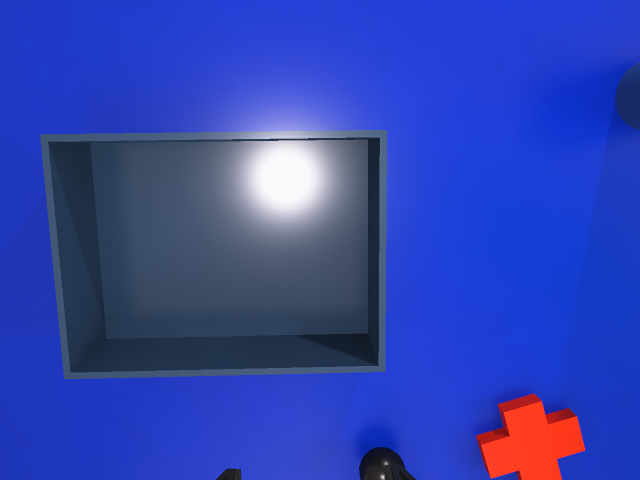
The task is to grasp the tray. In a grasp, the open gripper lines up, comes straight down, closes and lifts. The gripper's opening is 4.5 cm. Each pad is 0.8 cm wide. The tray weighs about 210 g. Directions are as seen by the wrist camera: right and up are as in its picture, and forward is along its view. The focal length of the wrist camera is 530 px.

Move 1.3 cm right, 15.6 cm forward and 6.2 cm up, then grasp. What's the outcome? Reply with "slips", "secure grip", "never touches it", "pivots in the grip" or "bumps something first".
bumps something first

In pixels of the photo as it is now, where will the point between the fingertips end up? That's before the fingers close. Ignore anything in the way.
(337, 260)

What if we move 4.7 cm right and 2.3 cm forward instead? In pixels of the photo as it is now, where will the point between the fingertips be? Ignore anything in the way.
(446, 448)

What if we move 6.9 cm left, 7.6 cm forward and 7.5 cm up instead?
(164, 240)
